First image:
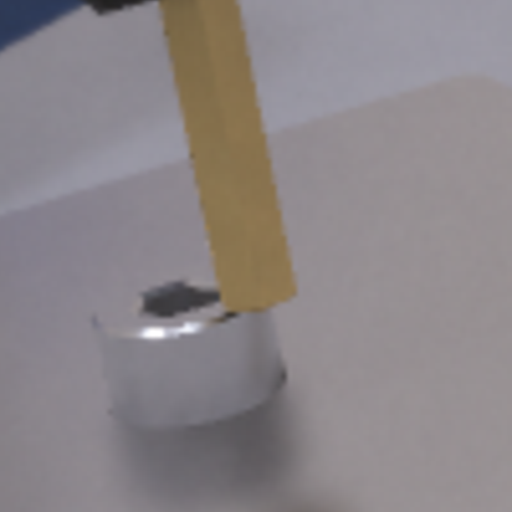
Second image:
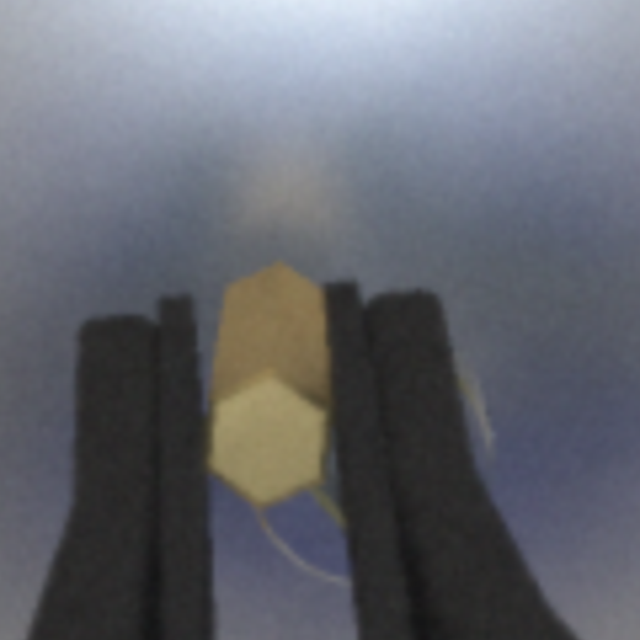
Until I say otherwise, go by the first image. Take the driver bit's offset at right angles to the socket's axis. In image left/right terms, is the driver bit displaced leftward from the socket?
No
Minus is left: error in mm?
6.3 mm
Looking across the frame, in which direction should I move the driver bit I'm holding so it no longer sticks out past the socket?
To the left.
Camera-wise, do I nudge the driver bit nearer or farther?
farther
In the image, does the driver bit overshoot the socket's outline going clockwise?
No.
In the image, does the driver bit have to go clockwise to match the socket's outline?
Yes.
